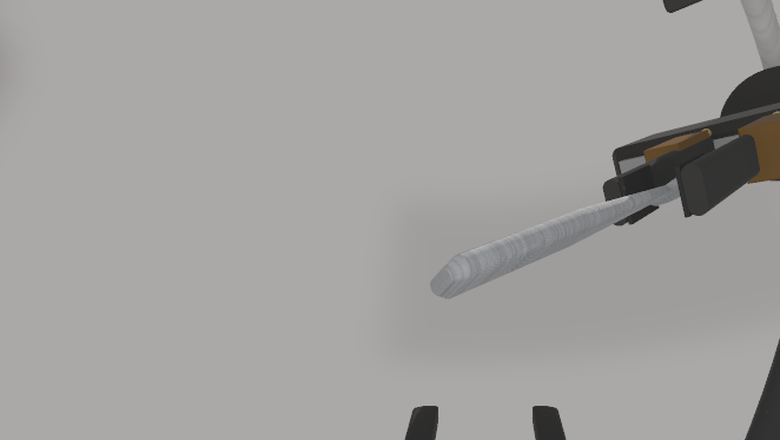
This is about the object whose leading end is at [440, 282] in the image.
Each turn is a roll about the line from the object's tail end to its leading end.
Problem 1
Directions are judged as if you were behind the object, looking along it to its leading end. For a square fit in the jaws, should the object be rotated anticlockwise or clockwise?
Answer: Anticlockwise
